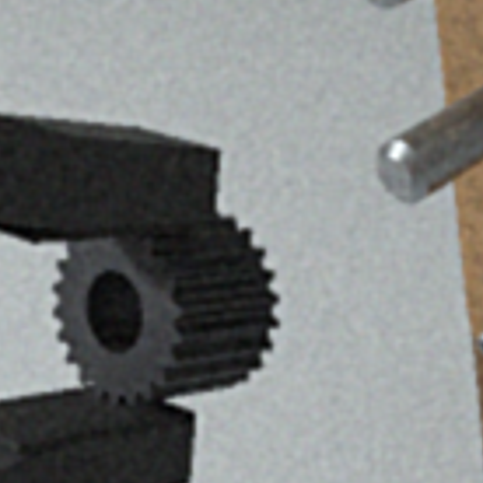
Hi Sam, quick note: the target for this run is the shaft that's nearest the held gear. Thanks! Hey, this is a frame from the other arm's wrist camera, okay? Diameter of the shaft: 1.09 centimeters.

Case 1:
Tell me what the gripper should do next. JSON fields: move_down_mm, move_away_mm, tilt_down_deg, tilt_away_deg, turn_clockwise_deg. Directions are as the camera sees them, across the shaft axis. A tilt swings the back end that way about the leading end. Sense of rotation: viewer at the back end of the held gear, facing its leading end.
{"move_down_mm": -1.5, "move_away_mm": -0.9, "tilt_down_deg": 18, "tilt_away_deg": 11, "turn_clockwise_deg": 0}

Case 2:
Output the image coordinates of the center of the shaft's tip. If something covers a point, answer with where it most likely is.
(394, 177)

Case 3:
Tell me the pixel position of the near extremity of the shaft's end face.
(407, 169)

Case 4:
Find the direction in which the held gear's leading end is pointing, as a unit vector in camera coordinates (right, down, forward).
[0.56, -0.14, 0.81]

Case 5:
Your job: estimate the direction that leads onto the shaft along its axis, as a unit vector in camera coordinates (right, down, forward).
[0.56, -0.48, 0.68]

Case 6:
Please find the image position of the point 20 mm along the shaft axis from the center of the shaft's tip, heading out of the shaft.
(311, 228)

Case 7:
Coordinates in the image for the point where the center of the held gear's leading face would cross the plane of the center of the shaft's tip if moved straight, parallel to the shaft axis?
(396, 187)
